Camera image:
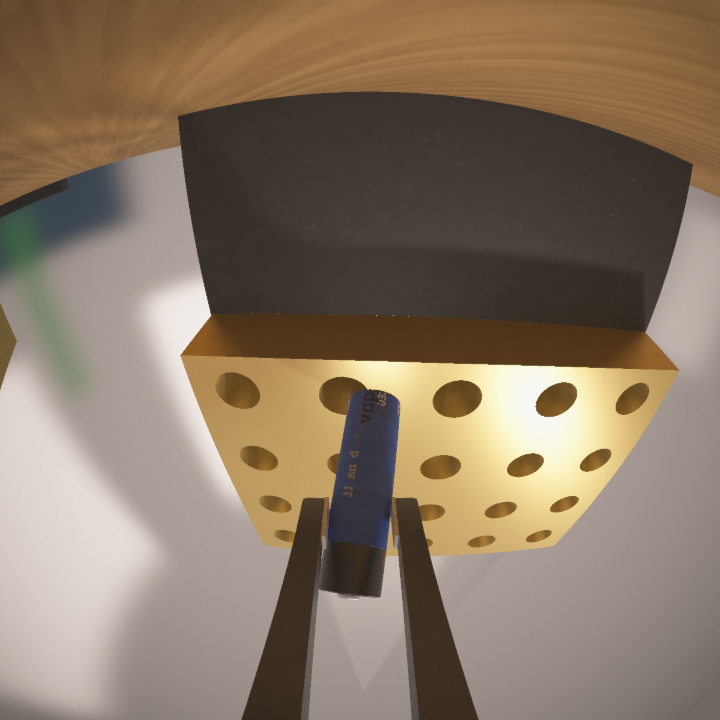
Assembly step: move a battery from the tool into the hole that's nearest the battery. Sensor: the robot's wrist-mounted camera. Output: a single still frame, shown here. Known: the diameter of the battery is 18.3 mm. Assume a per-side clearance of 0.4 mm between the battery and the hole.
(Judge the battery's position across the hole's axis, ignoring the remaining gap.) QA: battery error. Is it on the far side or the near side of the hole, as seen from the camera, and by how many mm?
Near side, 3.3 mm
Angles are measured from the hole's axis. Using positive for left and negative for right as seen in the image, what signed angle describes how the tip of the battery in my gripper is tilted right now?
-3°
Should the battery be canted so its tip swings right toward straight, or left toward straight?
Left
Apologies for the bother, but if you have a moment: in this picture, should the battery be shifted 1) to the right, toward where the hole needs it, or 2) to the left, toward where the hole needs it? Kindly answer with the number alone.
2
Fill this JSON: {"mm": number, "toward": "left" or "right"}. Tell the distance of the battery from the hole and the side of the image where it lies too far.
{"mm": 11.2, "toward": "right"}
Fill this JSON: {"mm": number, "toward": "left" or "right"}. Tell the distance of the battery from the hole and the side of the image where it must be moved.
{"mm": 11.2, "toward": "left"}
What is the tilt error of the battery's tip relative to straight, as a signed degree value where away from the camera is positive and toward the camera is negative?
-17°
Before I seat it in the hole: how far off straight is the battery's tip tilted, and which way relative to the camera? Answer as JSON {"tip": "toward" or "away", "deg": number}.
{"tip": "toward", "deg": 17}
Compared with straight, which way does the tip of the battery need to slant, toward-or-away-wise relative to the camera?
Away from the camera
